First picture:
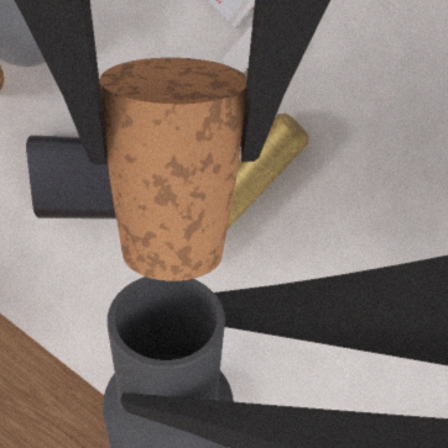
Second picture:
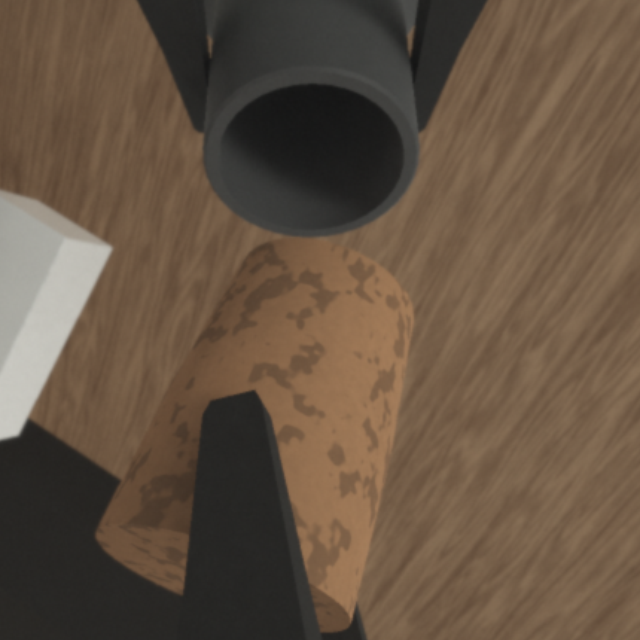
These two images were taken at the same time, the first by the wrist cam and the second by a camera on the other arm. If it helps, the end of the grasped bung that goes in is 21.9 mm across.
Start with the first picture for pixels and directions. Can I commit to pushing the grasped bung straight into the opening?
No. Swing the grasped bung's tail end 18° towards the camera, pivoting on its leading end. Move the grasped bung 1.6 mm left and 1.7 mm away from the camera. Then slide it straight in.
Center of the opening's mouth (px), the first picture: (166, 317)
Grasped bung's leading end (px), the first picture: (172, 253)
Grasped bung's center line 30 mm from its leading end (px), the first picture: (174, 86)
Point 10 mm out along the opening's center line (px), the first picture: (165, 288)
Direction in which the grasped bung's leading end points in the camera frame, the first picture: [-0.02, 0.74, 0.67]
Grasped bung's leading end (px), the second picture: (325, 300)
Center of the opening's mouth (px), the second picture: (311, 164)
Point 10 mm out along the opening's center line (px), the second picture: (311, 225)
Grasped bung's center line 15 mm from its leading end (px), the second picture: (280, 423)
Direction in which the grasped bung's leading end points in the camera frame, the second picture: [0.30, -0.85, 0.43]
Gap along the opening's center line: 22.4 mm
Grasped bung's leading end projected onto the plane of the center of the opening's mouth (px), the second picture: (322, 151)
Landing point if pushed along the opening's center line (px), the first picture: (173, 324)
